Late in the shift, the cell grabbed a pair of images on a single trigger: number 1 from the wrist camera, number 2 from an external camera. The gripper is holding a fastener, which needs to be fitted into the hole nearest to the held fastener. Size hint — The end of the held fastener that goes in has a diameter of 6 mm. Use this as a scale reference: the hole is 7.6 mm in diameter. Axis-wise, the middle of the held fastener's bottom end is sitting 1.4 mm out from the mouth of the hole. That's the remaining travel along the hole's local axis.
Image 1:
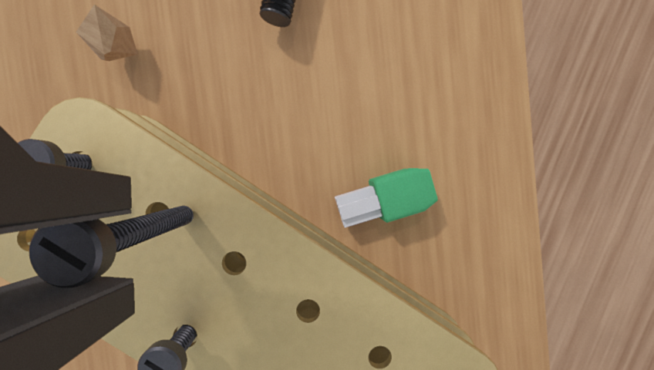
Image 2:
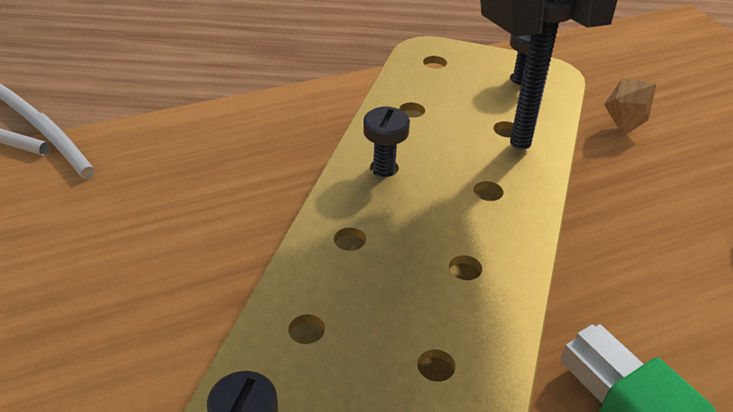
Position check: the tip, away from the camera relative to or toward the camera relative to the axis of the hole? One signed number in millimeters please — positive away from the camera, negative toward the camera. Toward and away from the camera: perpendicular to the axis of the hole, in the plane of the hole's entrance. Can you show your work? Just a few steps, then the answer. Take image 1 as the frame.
Image 1: tip at (184, 215), hole at (157, 214)
Image 2: tip at (520, 143), hole at (506, 129)
Let g be the gap along the axis, d the offset away from image 1's camera, and s the offset downward in image 1
s ≈ 2.5 mm
In image 1 it looks -6.5 mm out along the axis: 0.48 g + 0.88 d - 0.02 s = -6.5
In image 2 it looks -3.1 mm out along the axis: 0.81 g + 0.4 d - 0.42 s = -3.1
Solving: g = 1.5 mm, d = -8.1 mm
=> -8.1
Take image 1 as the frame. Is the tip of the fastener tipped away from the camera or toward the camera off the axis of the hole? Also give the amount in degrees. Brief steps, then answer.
If it were straight, the fastener would be seen about 25° from end-on
It's seen about 25° from end-on
Its tail end leans 25 - 25 = 0°
=> 0 degrees
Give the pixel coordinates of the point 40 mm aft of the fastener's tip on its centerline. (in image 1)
(77, 249)
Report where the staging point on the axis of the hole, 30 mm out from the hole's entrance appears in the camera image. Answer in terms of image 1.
(79, 234)
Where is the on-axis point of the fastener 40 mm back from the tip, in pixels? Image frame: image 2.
(549, 6)
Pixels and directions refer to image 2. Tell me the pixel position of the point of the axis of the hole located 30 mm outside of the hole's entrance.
(525, 32)
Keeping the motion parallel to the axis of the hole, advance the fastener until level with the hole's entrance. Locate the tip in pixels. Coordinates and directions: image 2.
(519, 147)
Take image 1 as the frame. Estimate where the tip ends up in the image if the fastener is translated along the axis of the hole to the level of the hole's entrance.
(186, 214)
